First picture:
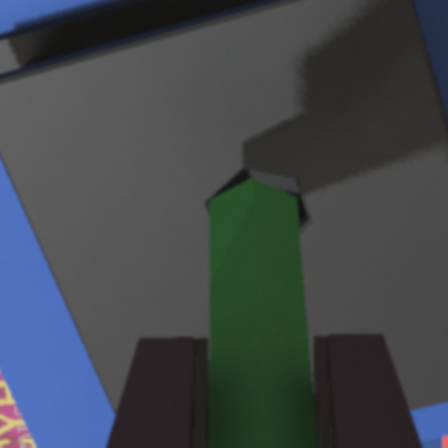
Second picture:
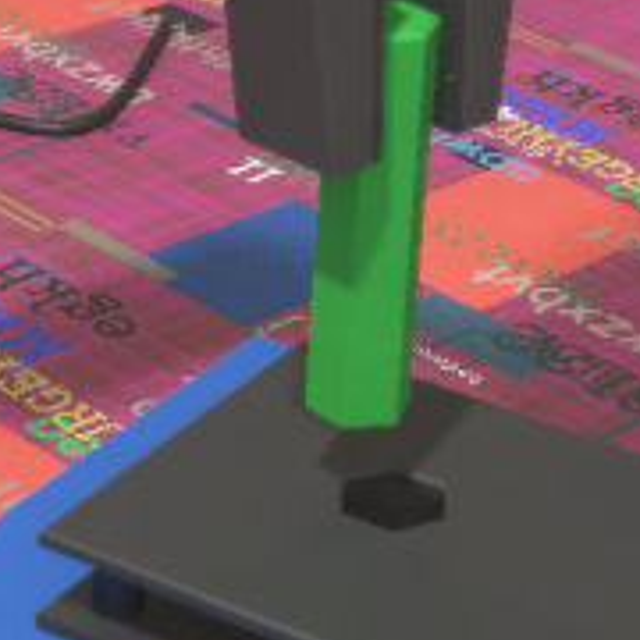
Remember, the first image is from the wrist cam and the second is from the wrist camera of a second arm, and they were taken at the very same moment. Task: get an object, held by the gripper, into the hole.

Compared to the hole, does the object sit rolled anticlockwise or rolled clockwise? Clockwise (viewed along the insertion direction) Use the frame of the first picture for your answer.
clockwise
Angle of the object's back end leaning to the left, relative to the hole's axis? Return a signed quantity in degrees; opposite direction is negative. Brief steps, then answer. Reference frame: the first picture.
Tip at (253,216)
30 mm back along its center line: (261,419)
If it were straight, that would be at (261,419)
The difference has a component of 0.0 px to the right
At about 11.68 px/mm, that's 0.0 / 11.68 = 0.0 mm
Its back end leans asin(0.0 / 30) = 0° that way
So: 0
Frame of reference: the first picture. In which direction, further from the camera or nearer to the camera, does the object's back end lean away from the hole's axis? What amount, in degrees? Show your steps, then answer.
Tip at (253,216)
30 mm back along its center line: (261,419)
If it were straight, that would be at (261,419)
The difference has a component of 0.0 px further from the camera
At about 8.98 px/mm, that's 0.0 / 8.98 = 0.0 mm
Its back end leans asin(0.0 / 30) = 0° that way
So: 0 degrees
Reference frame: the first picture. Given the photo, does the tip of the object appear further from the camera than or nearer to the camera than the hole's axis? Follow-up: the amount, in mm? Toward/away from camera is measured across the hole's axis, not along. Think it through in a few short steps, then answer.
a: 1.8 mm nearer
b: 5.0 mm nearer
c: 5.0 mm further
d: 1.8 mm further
The first picture: tip at (253,216), hole at (258,212)
The second picture: tip at (357,406), hole at (393,497)
Let g be the gap along the axis, d the offset away from the first picture's camera, and s the offset to the right in the first picture
s ≈ -0.6 mm
In the first picture it looks 0.4 mm out along the axis: 0.57 g + 0.82 d = 0.4
In the second picture it looks 8.2 mm out along the axis: 0.85 g - 0.35 d + 0.39 s = 8.2
Solving: g = 7.9 mm, d = -5.0 mm
So: b
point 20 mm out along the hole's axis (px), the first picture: (264,331)
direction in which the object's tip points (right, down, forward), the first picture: [-0.01, -0.47, 0.88]
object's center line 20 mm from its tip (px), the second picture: (371,216)
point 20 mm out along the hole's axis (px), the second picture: (408,310)
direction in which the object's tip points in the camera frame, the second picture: [-0.07, 0.92, 0.39]
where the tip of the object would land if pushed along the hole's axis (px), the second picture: (352,478)
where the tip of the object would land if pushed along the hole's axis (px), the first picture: (251,174)
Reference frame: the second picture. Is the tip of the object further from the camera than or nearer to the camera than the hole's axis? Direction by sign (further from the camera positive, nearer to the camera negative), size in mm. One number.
2.9
